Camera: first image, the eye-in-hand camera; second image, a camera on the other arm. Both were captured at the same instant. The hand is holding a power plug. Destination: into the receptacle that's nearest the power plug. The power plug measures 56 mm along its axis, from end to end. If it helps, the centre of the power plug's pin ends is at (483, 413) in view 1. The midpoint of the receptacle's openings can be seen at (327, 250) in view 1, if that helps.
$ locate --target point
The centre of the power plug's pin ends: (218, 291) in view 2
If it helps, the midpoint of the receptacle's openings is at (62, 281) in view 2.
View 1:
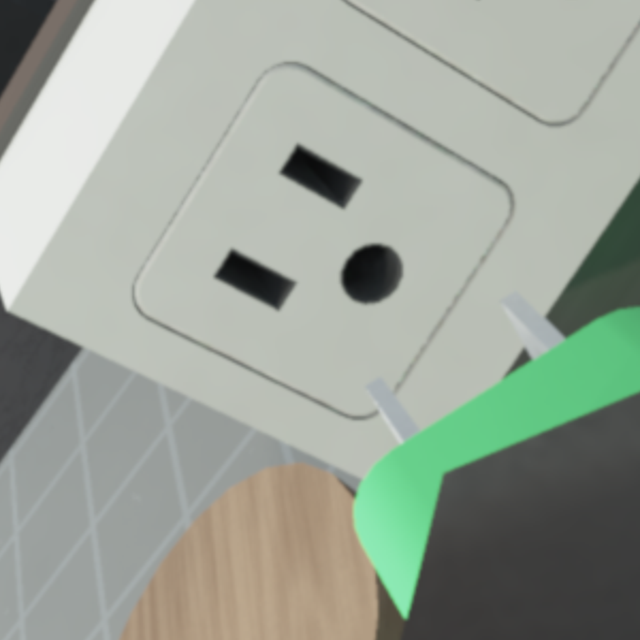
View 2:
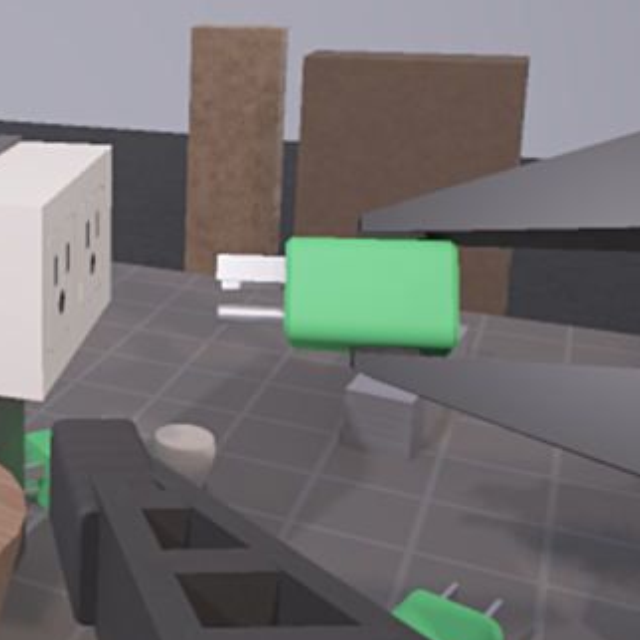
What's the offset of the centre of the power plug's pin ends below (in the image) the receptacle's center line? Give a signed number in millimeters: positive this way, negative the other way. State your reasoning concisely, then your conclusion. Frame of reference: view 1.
Tip at (483, 413), receptacle at (327, 250)
Gap along the axis ≈ 42.3 mm
Pushed straight in, it lands at (330, 233)
Its miss has a component of 16.3 px toward the top of the picture
Scale that way ≈ 8.99 px/mm
Offset = 16.3 / 8.99 = 1.8 mm
=> -1.8

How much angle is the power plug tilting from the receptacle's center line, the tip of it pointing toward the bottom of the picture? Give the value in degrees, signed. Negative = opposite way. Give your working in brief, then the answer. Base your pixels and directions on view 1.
Tip at (483, 413)
10 mm back along its center line: (528, 467)
If it were straight, that would be at (532, 471)
The difference has a component of 4.0 px toward the top of the picture
At about 11.57 px/mm, that's 4.0 / 11.57 = 0.3 mm
Its tail end leans asin(0.3 / 10) = 2° that way, so its tip points toward the bottom of the picture
=> +2

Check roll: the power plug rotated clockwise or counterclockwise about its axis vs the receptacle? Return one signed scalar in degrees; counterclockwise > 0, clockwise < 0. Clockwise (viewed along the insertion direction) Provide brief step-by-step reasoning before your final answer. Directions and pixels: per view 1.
Across its tip, its midline runs from (410, 460) to (557, 367)
Matched to the receptacle, that would run from (436, 484) to (531, 341)
So it's rolled about 27° clockwise
=> -27

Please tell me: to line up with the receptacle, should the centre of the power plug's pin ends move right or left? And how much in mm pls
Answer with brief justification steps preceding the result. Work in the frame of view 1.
Tip at (483, 413), receptacle at (327, 250)
Gap along the axis ≈ 42.3 mm
Pushed straight in, it lands at (330, 233)
Its miss has a component of 2.6 px right
Scale that way ≈ 9.27 px/mm
Offset = 2.6 / 9.27 = 0.3 mm
=> 0.3 mm left

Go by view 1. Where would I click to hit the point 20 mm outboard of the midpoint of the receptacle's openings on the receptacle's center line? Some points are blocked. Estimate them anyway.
(390, 326)

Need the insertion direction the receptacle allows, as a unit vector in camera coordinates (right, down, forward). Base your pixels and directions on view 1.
[-0.25, -0.38, 0.89]

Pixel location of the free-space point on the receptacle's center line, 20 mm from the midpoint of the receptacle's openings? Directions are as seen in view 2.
(133, 288)

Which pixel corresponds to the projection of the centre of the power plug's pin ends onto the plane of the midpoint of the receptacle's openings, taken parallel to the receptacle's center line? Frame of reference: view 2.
(63, 277)
